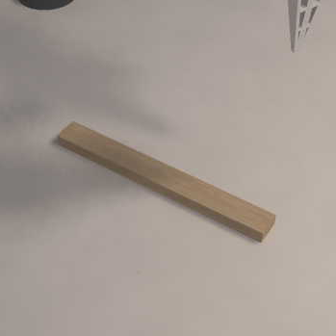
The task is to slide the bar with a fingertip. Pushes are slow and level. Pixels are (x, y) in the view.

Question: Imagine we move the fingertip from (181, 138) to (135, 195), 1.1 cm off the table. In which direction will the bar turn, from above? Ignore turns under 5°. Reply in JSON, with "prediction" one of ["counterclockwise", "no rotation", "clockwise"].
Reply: {"prediction": "counterclockwise"}
